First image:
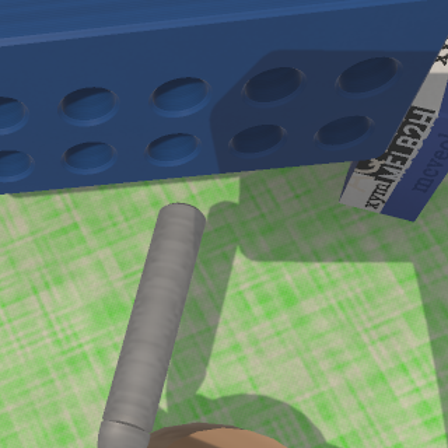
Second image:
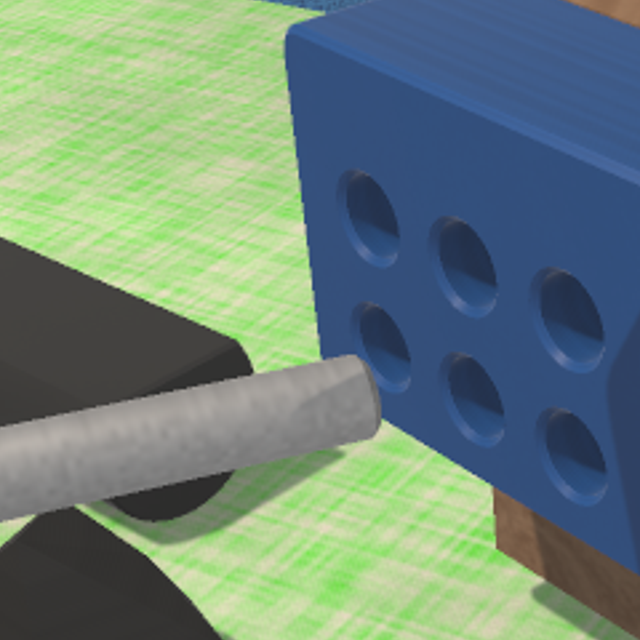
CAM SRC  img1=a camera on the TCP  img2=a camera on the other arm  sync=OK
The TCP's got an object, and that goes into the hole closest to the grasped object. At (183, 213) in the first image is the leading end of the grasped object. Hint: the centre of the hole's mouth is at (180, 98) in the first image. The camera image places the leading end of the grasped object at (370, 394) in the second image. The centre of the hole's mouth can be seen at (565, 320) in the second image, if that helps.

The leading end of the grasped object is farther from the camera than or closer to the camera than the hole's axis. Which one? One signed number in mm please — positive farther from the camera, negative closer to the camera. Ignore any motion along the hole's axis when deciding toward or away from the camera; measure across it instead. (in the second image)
1.4
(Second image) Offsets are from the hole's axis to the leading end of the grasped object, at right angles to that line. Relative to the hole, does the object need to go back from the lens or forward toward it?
Forward toward the lens, 1.4 mm.
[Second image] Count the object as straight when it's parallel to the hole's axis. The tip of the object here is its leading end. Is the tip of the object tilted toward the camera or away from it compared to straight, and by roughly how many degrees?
Toward the camera, 15°
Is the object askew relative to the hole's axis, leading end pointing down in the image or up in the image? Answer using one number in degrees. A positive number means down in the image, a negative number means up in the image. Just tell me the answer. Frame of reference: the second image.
12
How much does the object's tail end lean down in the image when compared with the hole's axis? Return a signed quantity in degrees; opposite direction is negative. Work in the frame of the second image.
-12
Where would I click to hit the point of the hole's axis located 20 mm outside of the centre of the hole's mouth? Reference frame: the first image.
(193, 198)
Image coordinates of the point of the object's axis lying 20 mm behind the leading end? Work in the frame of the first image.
(154, 319)
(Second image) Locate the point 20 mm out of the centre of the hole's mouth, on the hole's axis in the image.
(406, 394)
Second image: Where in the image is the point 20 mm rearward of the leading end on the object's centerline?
(155, 441)
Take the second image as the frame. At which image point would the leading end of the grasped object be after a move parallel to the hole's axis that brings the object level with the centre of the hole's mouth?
(552, 311)
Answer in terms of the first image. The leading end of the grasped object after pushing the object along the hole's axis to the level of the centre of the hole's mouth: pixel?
(169, 98)
